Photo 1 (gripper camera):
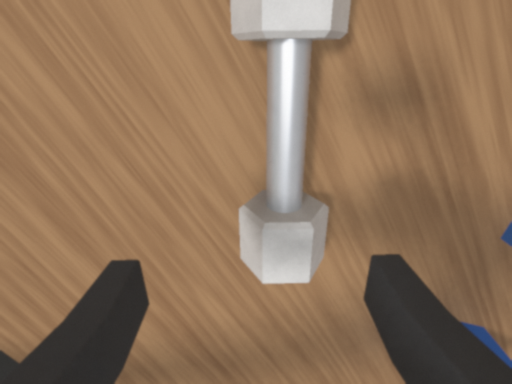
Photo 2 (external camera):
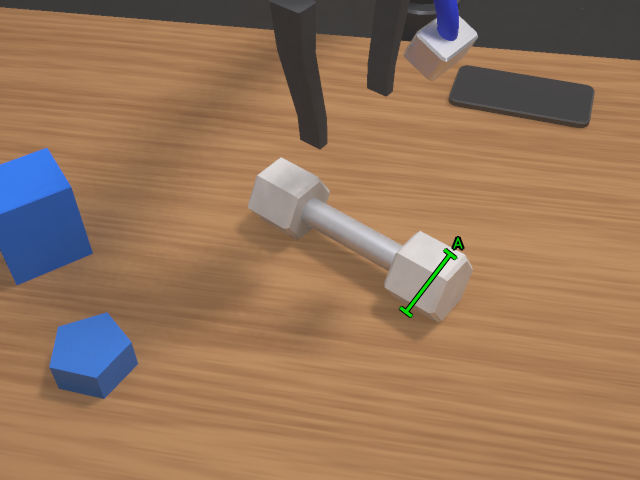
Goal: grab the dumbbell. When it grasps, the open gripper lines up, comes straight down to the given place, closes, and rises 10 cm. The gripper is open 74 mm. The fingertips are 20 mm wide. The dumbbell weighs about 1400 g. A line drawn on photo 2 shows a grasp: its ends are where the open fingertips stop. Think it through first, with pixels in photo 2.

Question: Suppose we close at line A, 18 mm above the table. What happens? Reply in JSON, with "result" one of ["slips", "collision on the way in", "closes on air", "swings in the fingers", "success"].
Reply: Open fingertips: (406, 311) and (450, 254)
Way in: clear.
The fingers overlap it by 35 mm from their tips.
Width at the pads: 62 mm
Once gripped, the pads press on it about 5° from head-on.
Weight: about 1400 g
Center of mass: (355, 235), 74 mm horizontally from the middle of where it's gripped
That's more twist than the pads can resist.
Answer: {"result": "swings in the fingers"}
